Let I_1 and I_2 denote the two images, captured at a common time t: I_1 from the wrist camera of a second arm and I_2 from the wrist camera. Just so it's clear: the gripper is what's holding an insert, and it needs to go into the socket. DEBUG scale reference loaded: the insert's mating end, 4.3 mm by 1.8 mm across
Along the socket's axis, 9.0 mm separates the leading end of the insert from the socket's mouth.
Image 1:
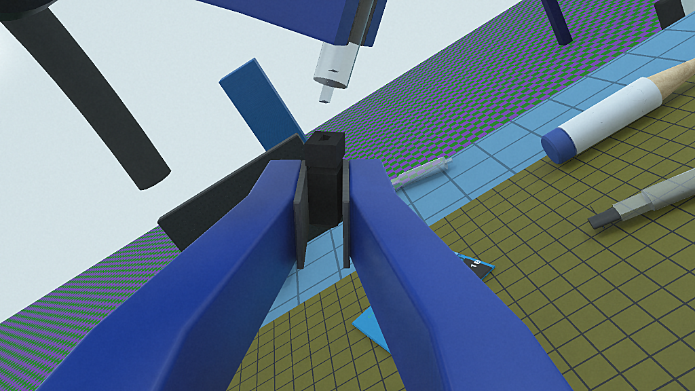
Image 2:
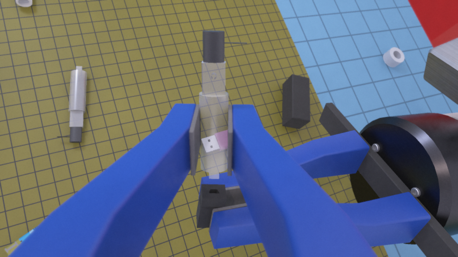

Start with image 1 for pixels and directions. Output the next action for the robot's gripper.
Swing the insert's tail end 17.8° to the left and 2.4° toward the viewer, pivoting on its tip. Roll it 8.0° anticlockwise, as seen from its tail end. Move the insert 0.11 cm toward the viewer. Then push it straight in.
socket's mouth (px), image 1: (325, 137)
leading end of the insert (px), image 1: (324, 102)
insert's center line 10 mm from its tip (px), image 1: (336, 62)
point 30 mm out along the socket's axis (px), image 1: (321, 13)
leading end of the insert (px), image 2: (214, 177)
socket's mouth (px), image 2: (213, 191)
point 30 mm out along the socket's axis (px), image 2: (224, 141)
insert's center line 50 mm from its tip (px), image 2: (213, 61)
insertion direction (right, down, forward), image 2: [-0.17, 0.76, 0.63]
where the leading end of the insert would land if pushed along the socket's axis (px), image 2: (211, 191)
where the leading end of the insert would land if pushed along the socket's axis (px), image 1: (325, 136)
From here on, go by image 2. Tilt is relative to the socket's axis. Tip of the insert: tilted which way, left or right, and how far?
10.2° to the right
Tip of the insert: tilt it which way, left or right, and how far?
10.2° to the left
